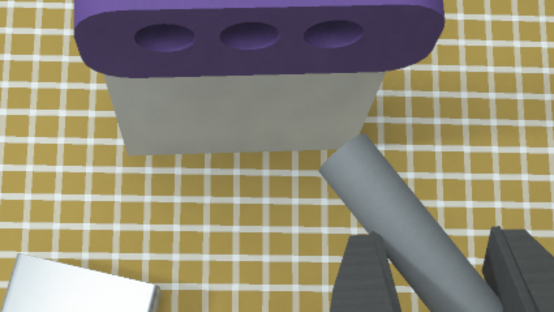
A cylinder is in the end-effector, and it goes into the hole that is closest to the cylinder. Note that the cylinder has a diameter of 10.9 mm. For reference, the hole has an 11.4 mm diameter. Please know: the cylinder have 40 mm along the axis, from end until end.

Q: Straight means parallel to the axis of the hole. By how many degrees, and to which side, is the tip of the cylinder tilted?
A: 34° to the left

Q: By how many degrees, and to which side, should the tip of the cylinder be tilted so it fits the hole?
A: 34° to the right

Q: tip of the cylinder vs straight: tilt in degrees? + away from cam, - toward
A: -8°

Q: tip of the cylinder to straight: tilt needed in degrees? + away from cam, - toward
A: +8°

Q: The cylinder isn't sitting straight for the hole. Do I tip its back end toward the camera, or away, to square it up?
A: Toward
